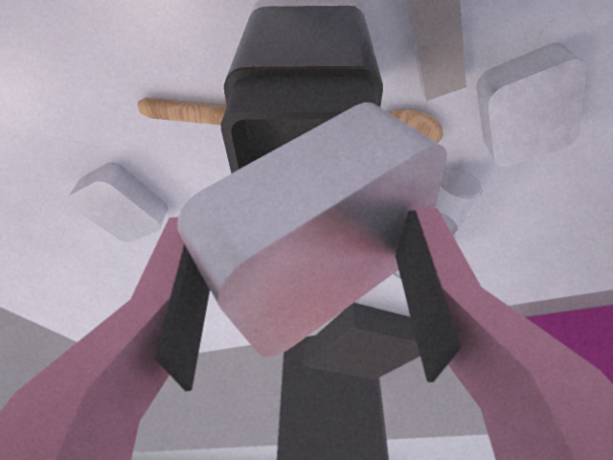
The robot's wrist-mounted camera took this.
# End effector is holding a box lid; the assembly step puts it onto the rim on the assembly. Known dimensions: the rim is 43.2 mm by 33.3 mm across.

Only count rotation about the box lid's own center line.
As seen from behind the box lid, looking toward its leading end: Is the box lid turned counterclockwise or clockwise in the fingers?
Counterclockwise

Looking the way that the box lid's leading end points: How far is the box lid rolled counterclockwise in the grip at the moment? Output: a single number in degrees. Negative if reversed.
+9

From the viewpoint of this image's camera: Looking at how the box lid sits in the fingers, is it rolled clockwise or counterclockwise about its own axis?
Counterclockwise
